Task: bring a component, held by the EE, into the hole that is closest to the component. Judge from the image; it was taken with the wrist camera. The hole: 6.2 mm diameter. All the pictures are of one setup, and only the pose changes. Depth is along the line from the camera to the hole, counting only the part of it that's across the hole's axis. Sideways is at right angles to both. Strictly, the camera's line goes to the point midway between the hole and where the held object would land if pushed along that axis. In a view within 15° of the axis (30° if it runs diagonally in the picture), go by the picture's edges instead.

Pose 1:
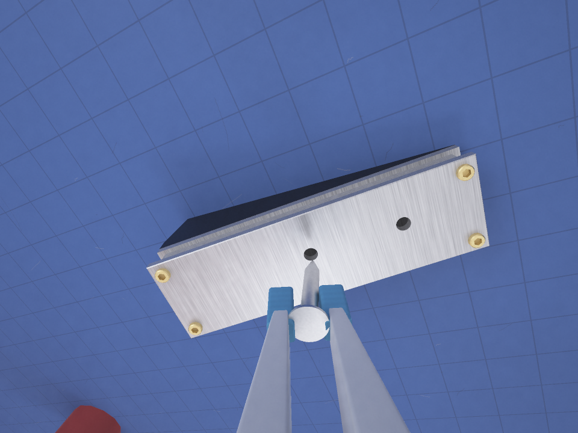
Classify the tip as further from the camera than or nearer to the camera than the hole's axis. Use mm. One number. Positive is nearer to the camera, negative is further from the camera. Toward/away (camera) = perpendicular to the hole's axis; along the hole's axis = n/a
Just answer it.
+1
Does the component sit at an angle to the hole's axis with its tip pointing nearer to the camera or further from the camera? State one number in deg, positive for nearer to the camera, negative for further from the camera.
-4
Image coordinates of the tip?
(312, 261)
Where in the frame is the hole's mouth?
(310, 254)
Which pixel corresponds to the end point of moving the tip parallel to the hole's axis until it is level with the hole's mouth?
(311, 251)
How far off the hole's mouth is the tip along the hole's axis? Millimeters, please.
8 mm

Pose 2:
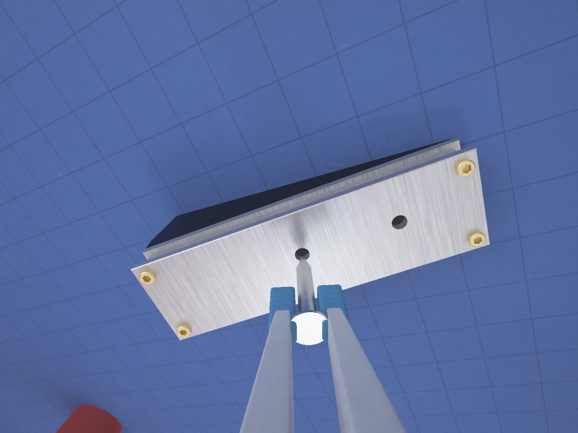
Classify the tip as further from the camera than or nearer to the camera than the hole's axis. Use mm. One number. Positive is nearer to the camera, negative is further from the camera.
0
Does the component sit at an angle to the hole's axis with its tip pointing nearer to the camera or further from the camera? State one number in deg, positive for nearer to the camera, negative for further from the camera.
0
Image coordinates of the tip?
(302, 257)
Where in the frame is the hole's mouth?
(302, 254)
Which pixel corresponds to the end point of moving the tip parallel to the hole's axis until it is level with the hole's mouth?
(302, 254)
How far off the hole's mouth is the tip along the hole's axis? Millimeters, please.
2 mm

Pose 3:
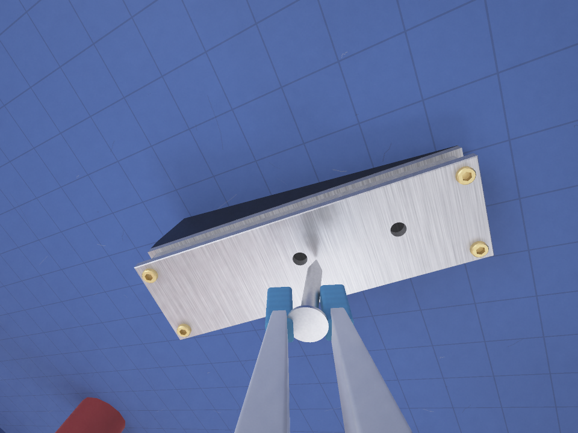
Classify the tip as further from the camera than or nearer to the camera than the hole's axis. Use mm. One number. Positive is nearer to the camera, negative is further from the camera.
0
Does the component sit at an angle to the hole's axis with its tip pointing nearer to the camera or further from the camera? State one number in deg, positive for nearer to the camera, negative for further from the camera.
-2
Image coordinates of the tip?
(316, 260)
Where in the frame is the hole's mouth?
(300, 258)
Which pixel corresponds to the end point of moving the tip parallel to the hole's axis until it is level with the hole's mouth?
(316, 258)
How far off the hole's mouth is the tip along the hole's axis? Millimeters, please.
2 mm

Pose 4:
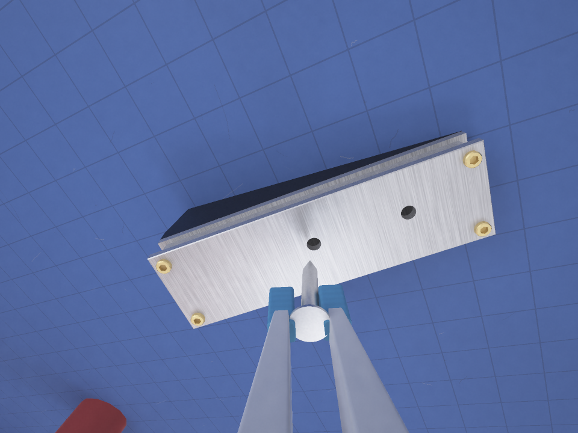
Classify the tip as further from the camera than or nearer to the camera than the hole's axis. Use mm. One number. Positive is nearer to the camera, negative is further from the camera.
-3
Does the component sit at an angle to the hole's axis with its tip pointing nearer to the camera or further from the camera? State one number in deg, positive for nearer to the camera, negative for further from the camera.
-6
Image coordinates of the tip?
(310, 261)
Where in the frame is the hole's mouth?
(313, 244)
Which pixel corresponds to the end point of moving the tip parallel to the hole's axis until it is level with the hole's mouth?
(308, 251)
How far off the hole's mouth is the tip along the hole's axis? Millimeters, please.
8 mm

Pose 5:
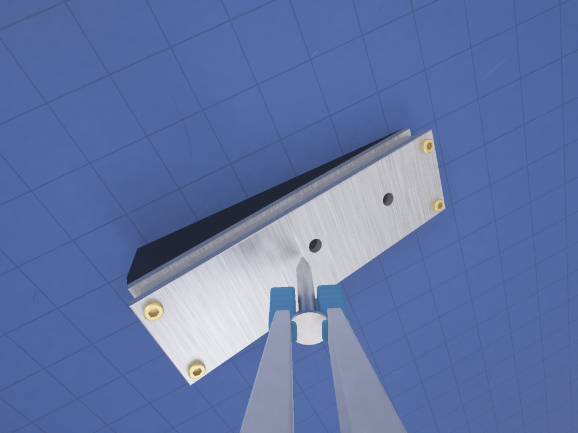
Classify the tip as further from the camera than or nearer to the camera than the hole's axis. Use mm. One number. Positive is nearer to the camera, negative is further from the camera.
+3
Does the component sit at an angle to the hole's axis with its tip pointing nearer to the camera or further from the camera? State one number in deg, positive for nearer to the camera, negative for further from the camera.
-15
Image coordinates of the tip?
(302, 257)
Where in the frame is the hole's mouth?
(315, 245)
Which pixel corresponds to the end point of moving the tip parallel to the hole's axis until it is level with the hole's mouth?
(300, 255)
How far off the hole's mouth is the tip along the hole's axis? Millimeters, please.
2 mm

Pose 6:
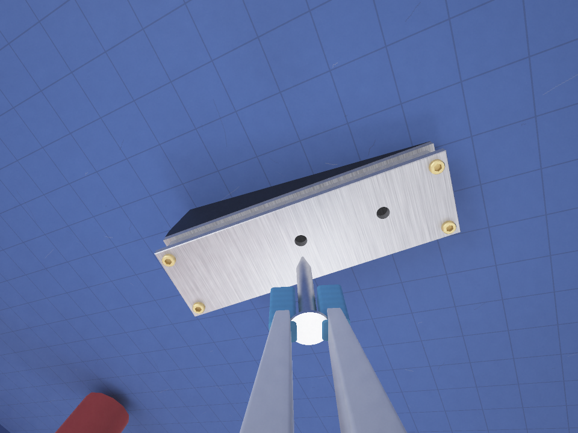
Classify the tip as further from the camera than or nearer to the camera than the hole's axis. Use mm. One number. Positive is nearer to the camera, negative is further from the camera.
+6
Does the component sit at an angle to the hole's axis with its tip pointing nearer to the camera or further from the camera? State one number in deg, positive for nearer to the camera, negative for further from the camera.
0
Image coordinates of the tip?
(302, 257)
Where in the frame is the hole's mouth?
(300, 240)
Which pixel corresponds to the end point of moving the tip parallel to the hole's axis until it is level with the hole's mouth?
(299, 228)
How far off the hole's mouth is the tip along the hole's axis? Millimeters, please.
25 mm

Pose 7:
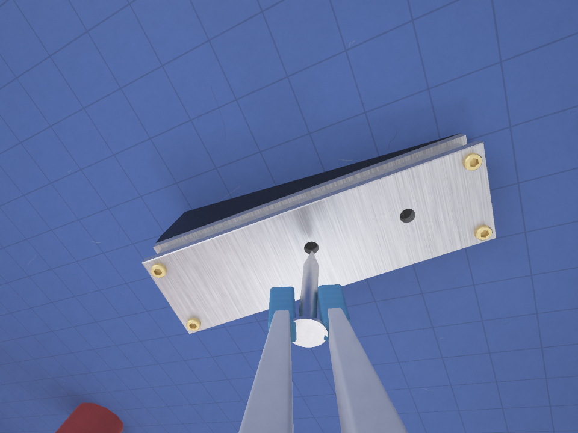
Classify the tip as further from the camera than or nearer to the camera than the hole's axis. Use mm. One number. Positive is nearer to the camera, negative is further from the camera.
+1
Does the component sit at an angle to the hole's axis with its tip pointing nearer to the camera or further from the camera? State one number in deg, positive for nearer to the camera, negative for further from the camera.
+6
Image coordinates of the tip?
(312, 252)
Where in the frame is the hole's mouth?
(311, 248)
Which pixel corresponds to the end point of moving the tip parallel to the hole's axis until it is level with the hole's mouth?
(311, 245)
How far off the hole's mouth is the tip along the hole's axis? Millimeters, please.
5 mm
